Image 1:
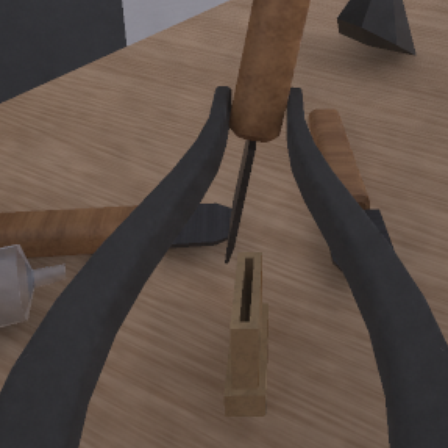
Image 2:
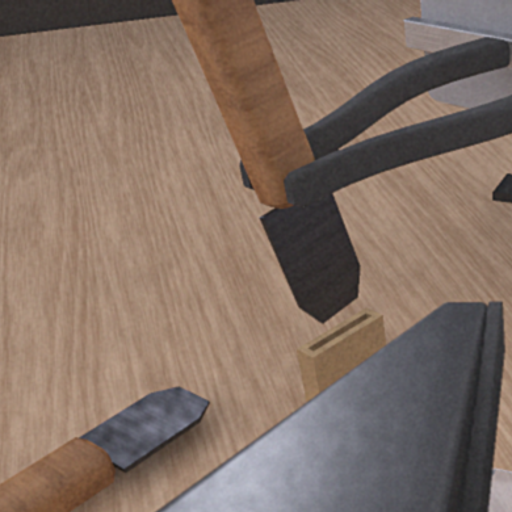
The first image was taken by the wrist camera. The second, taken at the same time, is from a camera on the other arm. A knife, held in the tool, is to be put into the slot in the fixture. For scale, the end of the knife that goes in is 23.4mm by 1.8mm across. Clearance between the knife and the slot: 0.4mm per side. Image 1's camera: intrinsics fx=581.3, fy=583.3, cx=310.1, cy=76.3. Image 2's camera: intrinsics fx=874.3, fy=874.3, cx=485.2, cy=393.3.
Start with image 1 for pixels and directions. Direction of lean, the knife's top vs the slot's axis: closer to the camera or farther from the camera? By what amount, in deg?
6° farther
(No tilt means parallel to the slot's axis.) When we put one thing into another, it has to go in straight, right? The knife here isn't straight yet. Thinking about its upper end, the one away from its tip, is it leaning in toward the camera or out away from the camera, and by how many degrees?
Out away from the camera, 6 degrees.
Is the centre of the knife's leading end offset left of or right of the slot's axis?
left
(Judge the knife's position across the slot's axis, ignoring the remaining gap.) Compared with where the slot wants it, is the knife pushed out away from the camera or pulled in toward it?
Pushed out
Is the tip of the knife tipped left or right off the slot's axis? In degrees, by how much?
12° left
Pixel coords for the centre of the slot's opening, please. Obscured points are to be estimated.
(247, 287)
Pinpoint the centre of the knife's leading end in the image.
(228, 247)
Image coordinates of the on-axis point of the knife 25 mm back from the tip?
(245, 167)
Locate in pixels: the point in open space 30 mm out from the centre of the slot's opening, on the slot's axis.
(245, 199)
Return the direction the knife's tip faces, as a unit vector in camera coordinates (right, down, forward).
[-0.22, 0.93, 0.28]
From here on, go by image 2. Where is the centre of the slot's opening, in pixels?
(340, 331)
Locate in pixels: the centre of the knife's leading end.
(340, 310)
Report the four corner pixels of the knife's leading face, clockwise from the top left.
(321, 323), (356, 296), (358, 297), (323, 324)
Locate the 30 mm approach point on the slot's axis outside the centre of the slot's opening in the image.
(327, 241)
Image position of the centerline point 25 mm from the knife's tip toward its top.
(308, 232)
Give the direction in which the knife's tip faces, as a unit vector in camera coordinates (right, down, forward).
[0.25, 0.79, 0.56]
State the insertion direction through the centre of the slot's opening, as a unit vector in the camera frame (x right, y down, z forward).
[0.02, 0.80, 0.60]
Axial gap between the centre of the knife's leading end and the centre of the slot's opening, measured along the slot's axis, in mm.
11.2 mm
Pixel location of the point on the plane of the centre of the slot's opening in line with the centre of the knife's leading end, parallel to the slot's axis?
(344, 342)
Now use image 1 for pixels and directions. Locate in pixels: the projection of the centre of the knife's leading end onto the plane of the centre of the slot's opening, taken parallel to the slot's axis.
(229, 278)
